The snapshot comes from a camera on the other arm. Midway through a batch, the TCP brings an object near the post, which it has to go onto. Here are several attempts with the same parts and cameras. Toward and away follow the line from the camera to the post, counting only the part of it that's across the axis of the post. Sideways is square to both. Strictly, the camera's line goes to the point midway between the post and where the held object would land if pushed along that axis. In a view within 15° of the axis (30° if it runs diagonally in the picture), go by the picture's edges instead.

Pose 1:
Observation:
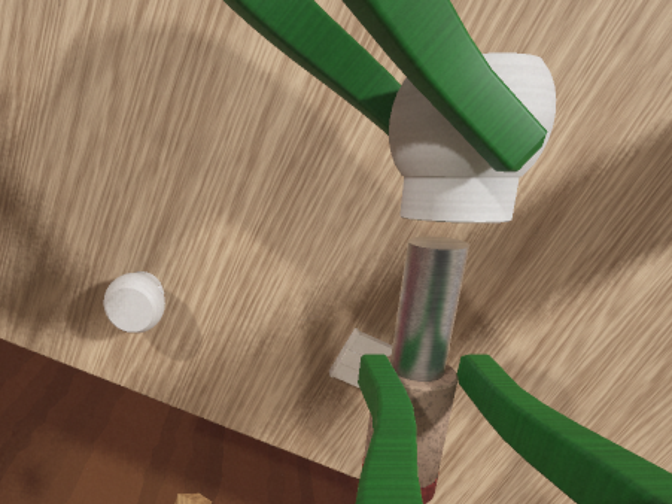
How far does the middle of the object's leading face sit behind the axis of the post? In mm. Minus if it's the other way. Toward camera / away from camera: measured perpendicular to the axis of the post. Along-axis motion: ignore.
+4
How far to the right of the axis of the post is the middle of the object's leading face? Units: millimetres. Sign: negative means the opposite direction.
+3
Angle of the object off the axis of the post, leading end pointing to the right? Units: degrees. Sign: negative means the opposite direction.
+2

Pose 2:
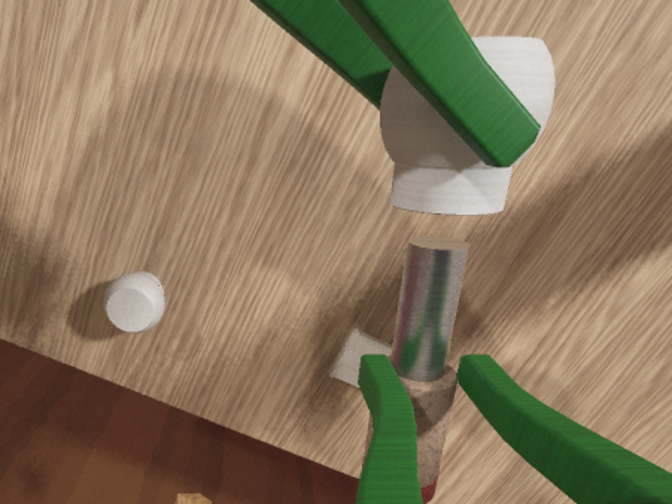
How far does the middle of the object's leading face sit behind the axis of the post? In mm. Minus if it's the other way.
0
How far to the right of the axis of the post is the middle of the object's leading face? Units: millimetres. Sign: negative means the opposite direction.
0
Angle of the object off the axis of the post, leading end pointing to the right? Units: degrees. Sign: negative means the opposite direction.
0

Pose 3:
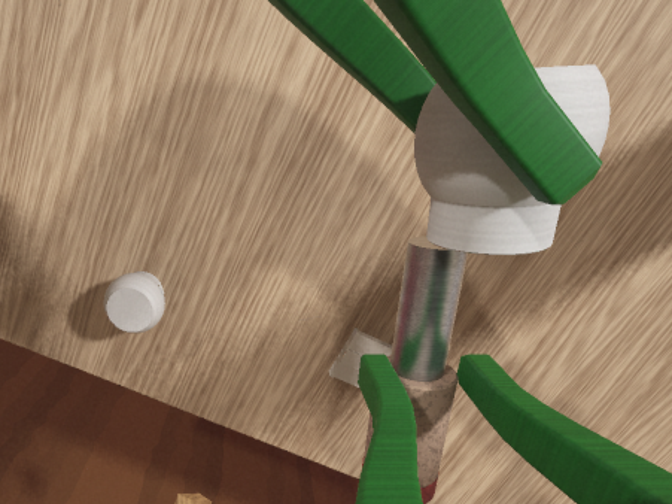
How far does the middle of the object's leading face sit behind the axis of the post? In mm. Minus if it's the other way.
-8
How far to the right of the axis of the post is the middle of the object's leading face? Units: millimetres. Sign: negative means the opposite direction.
+10
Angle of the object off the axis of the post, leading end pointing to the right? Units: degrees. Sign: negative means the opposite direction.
+2

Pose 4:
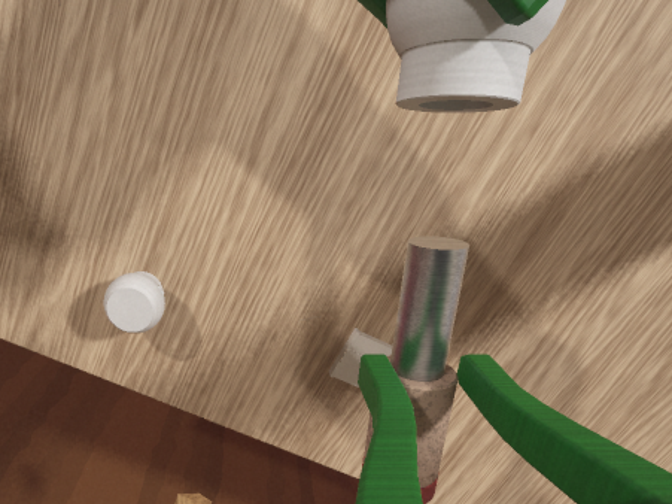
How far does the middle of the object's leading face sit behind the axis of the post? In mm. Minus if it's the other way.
-1
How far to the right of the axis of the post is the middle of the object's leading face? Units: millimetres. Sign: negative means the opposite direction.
-1
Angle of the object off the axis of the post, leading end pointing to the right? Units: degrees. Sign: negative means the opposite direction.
0

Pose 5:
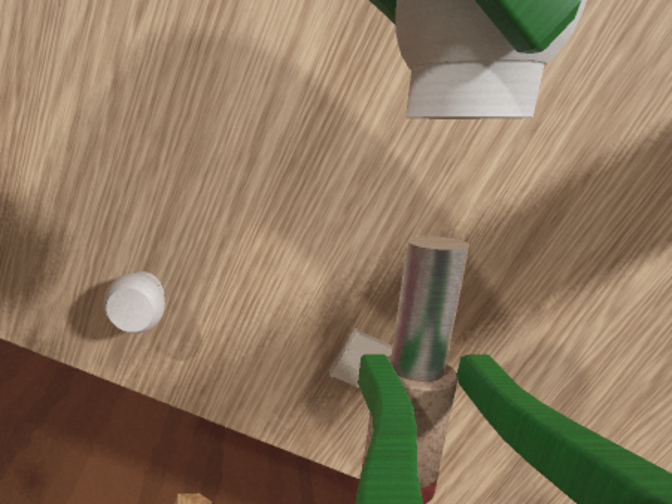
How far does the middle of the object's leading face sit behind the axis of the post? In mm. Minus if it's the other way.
-3
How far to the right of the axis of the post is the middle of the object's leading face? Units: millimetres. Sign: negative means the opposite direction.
+1
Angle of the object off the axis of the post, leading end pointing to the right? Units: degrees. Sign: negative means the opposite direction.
0

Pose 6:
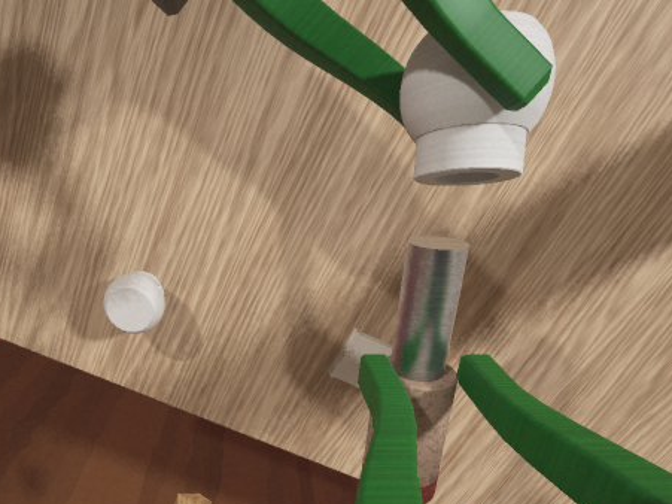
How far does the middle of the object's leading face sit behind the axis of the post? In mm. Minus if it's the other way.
+15
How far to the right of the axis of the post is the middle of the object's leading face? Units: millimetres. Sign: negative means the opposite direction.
+4
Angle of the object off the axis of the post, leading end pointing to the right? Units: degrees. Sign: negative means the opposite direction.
+6

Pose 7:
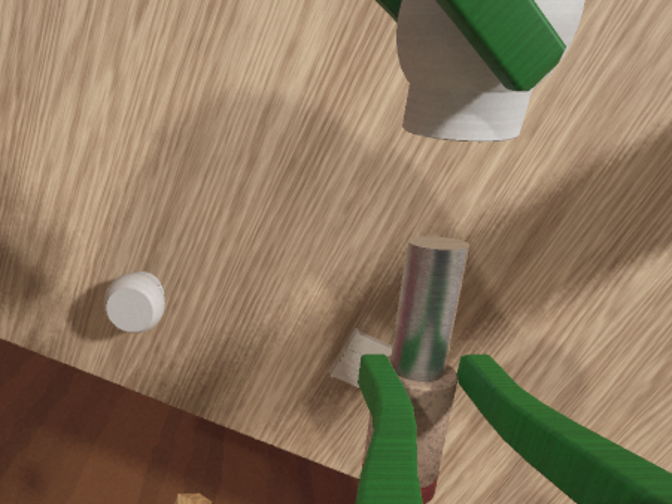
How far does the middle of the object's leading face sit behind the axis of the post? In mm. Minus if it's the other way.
+4
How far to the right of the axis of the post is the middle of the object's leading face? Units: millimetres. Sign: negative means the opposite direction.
0
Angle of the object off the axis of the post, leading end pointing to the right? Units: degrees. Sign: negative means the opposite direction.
-3
